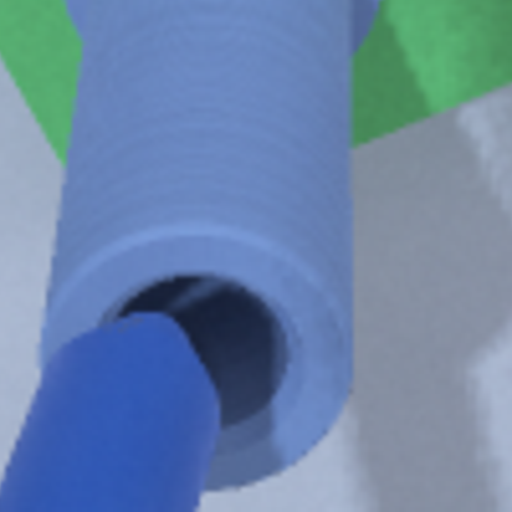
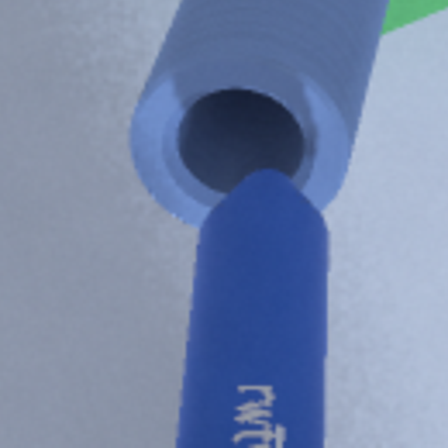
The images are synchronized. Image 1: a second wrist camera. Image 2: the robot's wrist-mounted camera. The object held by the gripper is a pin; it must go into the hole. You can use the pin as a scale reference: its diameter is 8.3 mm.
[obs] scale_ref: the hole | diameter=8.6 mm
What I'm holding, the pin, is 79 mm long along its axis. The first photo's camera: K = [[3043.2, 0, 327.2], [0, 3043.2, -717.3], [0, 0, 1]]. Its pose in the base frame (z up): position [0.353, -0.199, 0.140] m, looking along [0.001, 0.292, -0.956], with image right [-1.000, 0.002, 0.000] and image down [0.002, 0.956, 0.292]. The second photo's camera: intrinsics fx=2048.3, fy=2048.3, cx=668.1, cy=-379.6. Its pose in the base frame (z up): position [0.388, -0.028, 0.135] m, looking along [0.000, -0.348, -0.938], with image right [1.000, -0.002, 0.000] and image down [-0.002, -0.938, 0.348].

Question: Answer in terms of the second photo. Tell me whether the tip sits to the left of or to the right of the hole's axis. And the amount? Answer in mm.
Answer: 3 mm right
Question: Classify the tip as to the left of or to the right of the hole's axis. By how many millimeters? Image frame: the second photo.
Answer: 3 mm right
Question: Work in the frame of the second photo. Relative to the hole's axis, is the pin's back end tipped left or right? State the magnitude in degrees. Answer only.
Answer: 8.5 deg right
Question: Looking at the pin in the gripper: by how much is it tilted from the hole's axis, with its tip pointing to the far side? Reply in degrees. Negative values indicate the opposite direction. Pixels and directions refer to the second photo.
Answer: -0.5
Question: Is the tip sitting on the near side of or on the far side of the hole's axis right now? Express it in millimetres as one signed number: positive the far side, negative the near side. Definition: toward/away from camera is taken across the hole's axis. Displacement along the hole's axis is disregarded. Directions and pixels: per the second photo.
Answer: 1
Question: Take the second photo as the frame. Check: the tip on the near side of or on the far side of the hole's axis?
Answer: far side
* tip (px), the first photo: (150, 345)
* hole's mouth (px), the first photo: (196, 365)
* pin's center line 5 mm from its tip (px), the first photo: (128, 409)
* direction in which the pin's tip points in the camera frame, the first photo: [0.14, -0.24, 0.96]
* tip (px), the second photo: (266, 190)
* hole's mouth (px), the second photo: (238, 150)
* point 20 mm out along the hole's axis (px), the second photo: (170, 354)
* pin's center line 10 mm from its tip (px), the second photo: (260, 294)
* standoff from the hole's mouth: 1 mm
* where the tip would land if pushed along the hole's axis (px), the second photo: (270, 177)
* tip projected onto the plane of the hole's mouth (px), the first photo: (152, 325)
